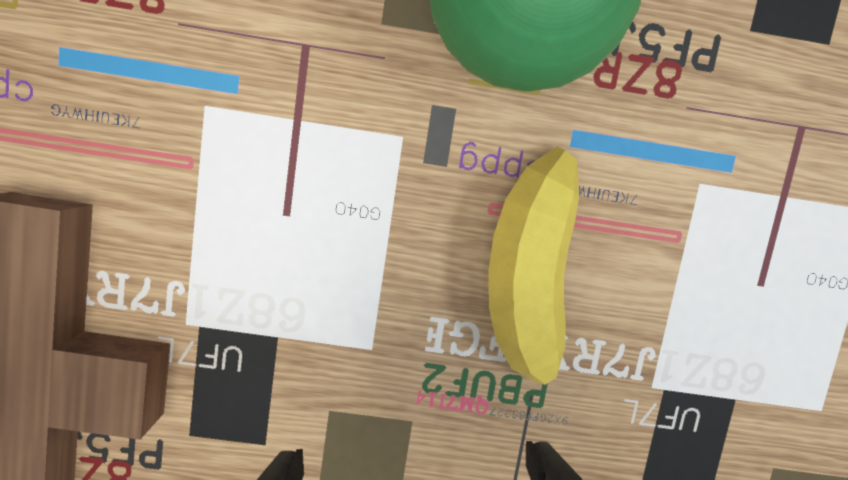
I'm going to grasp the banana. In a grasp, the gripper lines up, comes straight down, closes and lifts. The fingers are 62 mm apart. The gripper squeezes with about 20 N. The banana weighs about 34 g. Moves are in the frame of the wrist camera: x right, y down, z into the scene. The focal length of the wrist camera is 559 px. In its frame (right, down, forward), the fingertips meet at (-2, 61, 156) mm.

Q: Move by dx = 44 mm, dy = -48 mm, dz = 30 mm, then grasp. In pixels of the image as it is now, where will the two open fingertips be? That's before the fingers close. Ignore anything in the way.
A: (456, 279) and (640, 274)

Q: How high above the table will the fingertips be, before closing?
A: 33 mm

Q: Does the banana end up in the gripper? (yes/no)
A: no

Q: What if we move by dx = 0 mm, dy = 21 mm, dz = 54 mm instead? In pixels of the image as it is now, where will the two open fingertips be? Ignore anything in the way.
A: (334, 459) and (499, 454)

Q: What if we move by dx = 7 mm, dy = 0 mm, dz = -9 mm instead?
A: (322, 474) and (556, 465)
